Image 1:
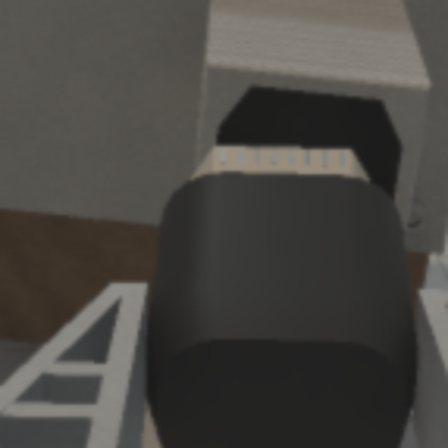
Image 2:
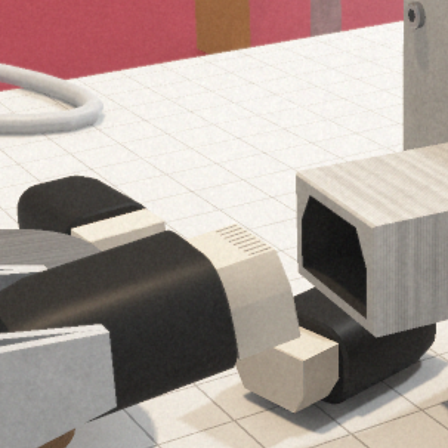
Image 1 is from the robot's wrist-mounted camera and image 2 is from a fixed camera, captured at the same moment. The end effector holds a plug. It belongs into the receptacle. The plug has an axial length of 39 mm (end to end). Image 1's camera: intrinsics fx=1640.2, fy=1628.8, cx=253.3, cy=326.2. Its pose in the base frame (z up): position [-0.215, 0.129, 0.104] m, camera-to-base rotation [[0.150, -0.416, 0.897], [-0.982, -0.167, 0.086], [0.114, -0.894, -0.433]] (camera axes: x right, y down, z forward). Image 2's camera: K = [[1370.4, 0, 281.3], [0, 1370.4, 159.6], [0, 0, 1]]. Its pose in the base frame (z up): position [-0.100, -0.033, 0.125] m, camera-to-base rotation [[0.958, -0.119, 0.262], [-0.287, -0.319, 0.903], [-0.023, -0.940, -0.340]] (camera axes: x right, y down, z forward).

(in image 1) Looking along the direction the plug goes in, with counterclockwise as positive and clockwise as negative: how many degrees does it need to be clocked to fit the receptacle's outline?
-5.0°
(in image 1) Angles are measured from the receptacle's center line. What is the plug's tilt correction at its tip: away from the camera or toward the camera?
The tip needs 7.2° away from the camera.
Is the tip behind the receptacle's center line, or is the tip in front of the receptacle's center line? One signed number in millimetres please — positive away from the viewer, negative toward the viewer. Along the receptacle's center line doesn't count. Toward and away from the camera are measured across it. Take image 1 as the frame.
2
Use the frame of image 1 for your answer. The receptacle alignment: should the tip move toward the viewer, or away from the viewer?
Toward
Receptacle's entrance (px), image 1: (309, 147)
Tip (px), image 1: (280, 200)
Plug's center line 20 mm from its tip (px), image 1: (280, 299)
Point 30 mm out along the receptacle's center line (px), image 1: (319, 253)
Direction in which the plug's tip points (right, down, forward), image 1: [0.01, -0.55, 0.84]
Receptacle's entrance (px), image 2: (332, 251)
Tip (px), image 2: (264, 274)
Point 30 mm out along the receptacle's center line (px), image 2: (140, 293)
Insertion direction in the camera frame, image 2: [0.90, -0.17, 0.40]
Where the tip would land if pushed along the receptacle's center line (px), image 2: (323, 261)
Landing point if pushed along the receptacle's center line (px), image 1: (278, 168)
